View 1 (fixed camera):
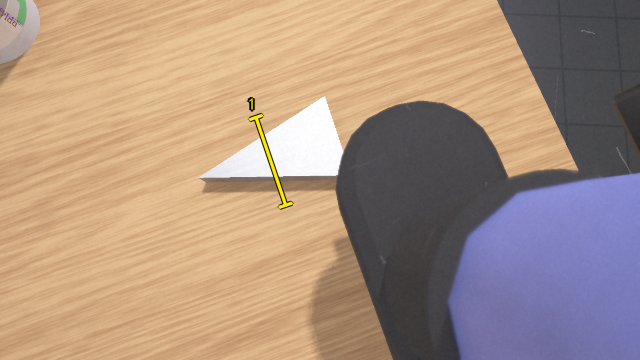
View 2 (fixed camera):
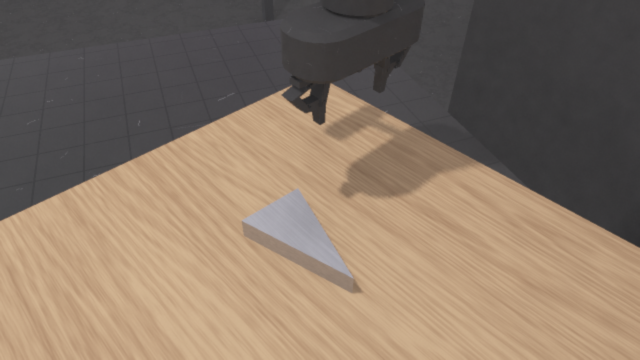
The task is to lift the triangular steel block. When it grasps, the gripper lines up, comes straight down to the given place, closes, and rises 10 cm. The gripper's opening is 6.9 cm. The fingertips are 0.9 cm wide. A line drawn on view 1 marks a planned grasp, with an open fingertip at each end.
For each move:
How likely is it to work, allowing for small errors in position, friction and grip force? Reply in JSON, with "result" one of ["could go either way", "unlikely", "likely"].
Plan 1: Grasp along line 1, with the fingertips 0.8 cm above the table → {"result": "likely"}
